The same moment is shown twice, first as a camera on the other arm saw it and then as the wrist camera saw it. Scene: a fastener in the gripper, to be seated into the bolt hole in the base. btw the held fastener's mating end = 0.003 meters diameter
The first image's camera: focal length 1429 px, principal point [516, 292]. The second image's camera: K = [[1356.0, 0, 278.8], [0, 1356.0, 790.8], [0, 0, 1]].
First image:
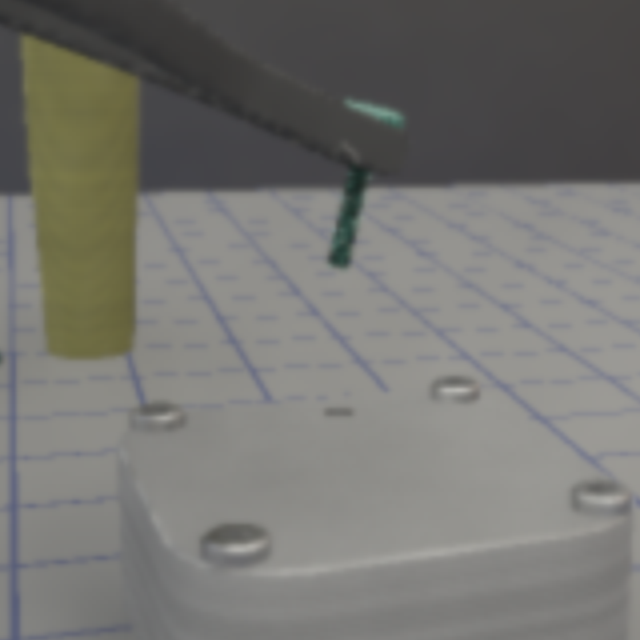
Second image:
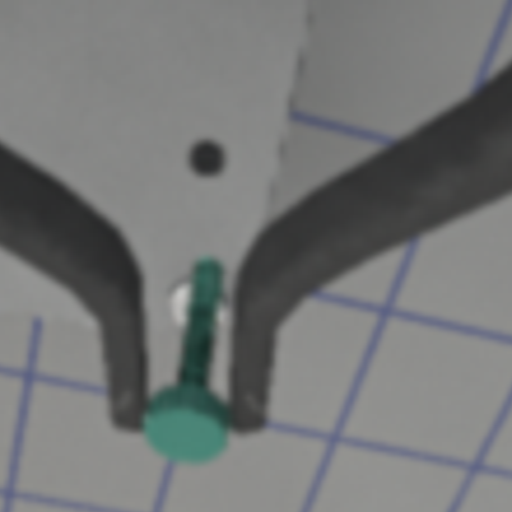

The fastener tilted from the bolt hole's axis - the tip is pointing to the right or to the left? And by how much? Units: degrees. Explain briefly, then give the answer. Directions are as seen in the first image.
Tip at [337, 266]
10 mm back along its center line: [356, 185]
If it were straight, that would be at [337, 183]
The difference has a component of 18.5 px to the right
At about 8.5 px/mm, that's 18.5 / 8.5 = 2.2 mm
Its tail end leans asin(2.2 / 10) = 13° that way, so its tip points to the left
Answer: Left, 13 deg
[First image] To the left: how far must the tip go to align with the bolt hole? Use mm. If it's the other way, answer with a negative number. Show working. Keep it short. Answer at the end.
Tip at [337, 266], bolt hole at [339, 412]
Gap along the axis ≈ 18.3 mm
Pushed straight in, it lands at [337, 412]
Its miss has a component of 1.6 px to the left
Scale that way ≈ 8.22 px/mm
Offset = 1.6 / 8.22 = 0.2 mm
Answer: -0.2
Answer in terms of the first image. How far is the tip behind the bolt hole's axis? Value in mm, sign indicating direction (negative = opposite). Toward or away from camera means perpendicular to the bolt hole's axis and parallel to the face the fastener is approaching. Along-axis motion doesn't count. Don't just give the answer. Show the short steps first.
The first image: tip at [337, 266], bolt hole at [339, 412]
The second image: tip at [208, 268], bolt hole at [207, 159]
Let g be the gap along the axis, d the offset away from the first image's camera, and s the offset to the right in the first image
s ≈ -0.2 mm
In the first image it looks 17.5 mm out along the axis: 0.96 g + 0.29 d = 17.5
In the second image it looks 0.0 mm across the axis (right is positive): 0.89 d - 0.45 s = 0.0
Solving: g = 18.3 mm, d = -0.1 mm
Answer: -0.1
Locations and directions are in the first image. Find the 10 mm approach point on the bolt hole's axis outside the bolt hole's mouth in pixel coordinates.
[339, 333]
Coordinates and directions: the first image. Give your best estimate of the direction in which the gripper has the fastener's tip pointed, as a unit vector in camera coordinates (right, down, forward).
[-0.24, 0.95, 0.19]
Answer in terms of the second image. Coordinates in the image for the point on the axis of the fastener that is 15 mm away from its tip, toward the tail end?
[190, 399]
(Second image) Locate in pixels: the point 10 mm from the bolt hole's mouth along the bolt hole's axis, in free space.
[207, 217]
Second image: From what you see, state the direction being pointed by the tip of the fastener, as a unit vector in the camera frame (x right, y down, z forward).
[0.08, -0.91, 0.41]
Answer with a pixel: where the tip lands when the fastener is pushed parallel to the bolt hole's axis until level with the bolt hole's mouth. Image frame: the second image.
[207, 157]
